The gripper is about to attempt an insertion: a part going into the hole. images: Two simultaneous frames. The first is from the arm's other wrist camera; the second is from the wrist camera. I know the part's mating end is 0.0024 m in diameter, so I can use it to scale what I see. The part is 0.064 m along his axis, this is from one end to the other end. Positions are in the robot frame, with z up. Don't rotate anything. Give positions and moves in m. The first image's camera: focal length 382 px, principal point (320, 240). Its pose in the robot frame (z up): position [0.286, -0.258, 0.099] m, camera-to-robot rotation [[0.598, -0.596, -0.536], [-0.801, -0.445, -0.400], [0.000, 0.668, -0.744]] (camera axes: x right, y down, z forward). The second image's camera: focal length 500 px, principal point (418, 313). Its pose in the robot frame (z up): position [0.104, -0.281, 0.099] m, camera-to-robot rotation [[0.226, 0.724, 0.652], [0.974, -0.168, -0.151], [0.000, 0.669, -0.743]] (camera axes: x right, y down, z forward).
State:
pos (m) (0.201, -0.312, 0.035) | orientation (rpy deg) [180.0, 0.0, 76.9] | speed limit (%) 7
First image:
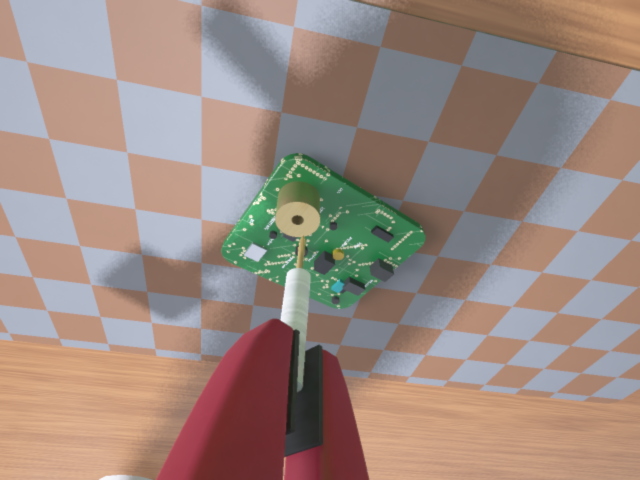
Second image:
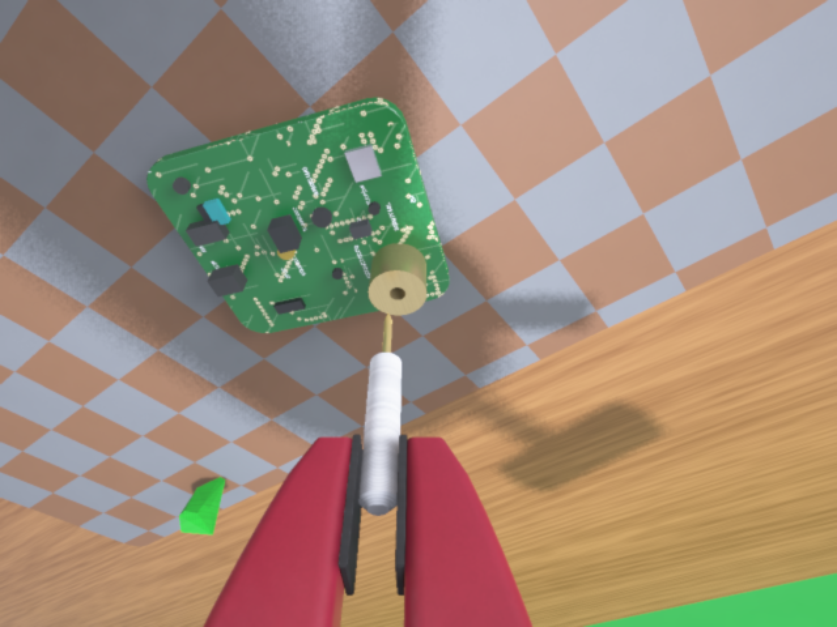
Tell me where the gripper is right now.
(0.201, -0.312, 0.035)
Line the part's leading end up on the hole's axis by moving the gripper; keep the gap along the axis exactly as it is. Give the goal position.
(0.201, -0.309, 0.035)
